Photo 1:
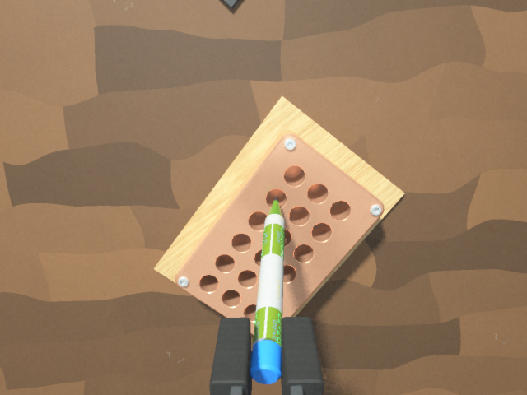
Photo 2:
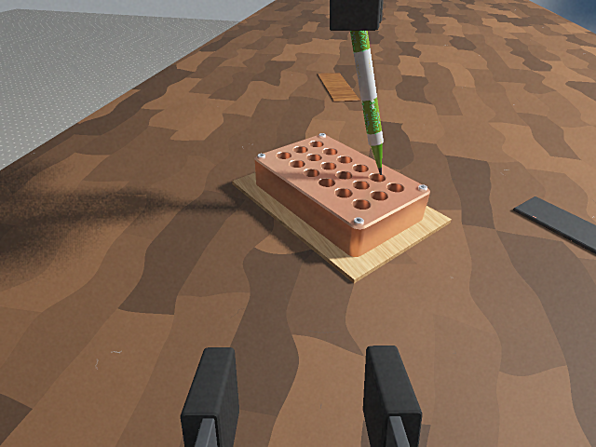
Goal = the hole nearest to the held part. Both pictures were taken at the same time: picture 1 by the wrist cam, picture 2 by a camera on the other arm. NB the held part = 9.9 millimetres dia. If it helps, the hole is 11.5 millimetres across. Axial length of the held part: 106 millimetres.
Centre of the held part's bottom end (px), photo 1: (276, 196)
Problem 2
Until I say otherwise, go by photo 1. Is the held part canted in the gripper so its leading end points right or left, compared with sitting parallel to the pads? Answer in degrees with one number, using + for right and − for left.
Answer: 4
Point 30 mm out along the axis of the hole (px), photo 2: (383, 137)
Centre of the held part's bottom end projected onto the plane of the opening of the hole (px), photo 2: (380, 177)
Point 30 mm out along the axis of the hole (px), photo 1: (278, 216)
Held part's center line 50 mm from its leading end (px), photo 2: (369, 104)
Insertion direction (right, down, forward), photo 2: [-0.02, 0.79, 0.61]
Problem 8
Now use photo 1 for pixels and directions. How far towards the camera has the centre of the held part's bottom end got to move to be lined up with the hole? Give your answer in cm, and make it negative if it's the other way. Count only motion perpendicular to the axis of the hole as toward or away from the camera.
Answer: -0.2
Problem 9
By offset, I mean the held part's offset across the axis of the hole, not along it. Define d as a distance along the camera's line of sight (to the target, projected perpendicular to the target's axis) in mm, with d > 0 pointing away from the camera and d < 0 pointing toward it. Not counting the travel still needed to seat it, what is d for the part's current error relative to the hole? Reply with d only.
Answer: -2
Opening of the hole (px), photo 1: (276, 199)
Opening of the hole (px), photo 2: (377, 177)
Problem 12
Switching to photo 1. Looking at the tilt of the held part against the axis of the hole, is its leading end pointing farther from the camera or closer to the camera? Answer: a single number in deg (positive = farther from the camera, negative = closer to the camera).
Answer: -16
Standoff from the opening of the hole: 0.2 cm
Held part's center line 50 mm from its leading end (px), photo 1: (272, 256)
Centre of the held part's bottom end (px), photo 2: (380, 174)
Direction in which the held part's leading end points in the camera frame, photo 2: [0.24, 0.84, 0.48]
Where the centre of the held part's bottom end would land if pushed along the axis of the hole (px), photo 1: (276, 195)
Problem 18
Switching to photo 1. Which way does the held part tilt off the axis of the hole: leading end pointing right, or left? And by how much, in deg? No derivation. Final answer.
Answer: Right, 6°
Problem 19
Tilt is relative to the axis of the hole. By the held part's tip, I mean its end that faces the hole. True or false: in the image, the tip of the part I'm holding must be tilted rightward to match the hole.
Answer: False
